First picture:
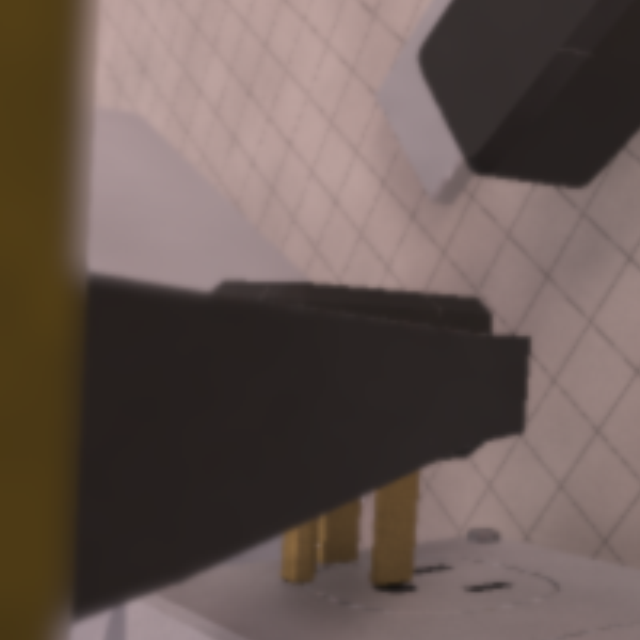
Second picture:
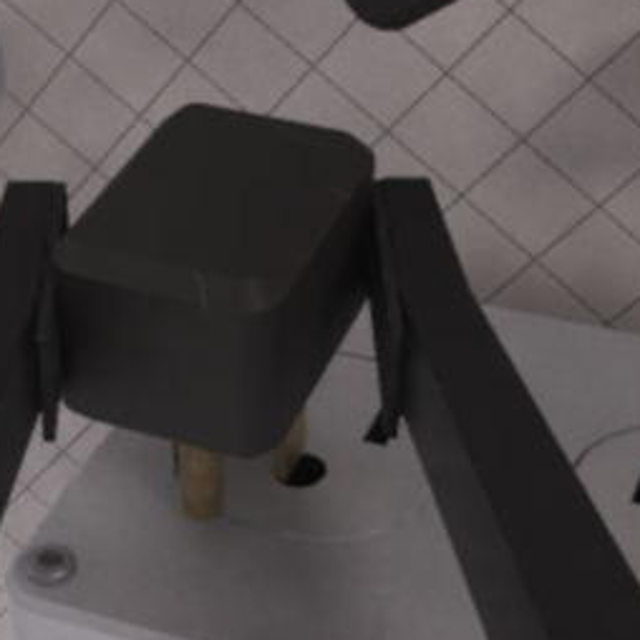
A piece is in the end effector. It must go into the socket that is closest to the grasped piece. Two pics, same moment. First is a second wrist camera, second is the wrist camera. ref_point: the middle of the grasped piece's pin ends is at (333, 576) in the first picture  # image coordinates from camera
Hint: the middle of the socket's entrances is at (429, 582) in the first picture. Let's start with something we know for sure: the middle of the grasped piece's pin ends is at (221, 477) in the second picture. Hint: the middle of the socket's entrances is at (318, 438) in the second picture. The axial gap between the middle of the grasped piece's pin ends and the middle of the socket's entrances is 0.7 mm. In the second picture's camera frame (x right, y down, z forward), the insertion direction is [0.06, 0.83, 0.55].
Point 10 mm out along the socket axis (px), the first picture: (430, 510)
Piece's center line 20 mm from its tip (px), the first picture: (342, 431)
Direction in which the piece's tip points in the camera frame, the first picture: [-0.06, 1.00, 0.06]
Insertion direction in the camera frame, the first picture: [-0.01, 1.00, 0.04]
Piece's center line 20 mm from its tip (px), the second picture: (220, 336)
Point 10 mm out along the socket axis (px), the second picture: (315, 371)
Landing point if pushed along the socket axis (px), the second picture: (222, 482)
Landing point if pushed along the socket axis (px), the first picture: (333, 581)
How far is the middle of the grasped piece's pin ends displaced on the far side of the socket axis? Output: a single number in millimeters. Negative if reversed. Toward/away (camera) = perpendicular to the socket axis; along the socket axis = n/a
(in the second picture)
-6.7
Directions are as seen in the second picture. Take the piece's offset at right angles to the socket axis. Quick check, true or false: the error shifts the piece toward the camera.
True
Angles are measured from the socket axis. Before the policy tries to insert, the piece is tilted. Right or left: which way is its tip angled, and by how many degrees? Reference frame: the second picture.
Left, 3 degrees
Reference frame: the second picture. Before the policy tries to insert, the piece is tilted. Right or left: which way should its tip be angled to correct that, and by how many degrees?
Right, 3 degrees
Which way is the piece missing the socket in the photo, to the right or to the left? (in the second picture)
It's missing it to the left.
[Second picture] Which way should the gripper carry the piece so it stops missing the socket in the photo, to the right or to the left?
It should carry it to the right.
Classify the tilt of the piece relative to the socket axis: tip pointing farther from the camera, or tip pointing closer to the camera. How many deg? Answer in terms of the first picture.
1° farther
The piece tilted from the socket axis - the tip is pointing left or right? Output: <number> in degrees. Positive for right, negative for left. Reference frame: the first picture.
-3
